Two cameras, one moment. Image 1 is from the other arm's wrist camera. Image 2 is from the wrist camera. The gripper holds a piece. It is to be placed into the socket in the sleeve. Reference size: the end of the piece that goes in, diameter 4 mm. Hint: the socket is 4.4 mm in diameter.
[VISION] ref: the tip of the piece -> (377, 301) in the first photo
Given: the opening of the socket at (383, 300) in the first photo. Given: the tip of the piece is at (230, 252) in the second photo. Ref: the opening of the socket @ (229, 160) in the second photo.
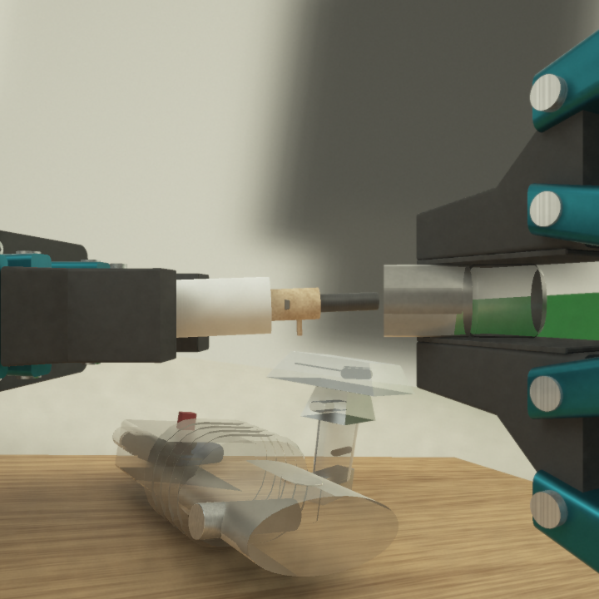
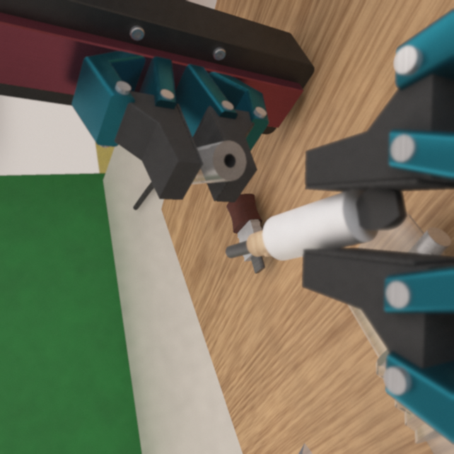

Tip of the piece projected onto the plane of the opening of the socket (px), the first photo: (383, 301)
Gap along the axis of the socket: 1.4 mm
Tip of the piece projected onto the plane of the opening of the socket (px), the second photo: (228, 251)
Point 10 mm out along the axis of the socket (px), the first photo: (325, 300)
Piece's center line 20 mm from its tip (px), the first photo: (285, 304)
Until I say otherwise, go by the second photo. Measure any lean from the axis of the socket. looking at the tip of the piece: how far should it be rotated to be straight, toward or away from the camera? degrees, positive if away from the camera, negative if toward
+2.8°
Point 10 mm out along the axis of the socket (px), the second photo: (248, 157)
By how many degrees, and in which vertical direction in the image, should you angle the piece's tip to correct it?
13.6° up
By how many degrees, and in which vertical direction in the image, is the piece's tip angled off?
13.6° down
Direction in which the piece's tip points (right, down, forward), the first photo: [0.99, -0.04, 0.10]
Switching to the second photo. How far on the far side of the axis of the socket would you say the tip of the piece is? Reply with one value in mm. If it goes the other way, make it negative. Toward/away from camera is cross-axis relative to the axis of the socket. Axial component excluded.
-1.0
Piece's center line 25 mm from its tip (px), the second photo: (284, 236)
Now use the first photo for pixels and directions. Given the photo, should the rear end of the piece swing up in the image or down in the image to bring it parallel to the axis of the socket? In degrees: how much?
2.2 deg up
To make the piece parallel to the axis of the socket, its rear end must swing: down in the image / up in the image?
Up
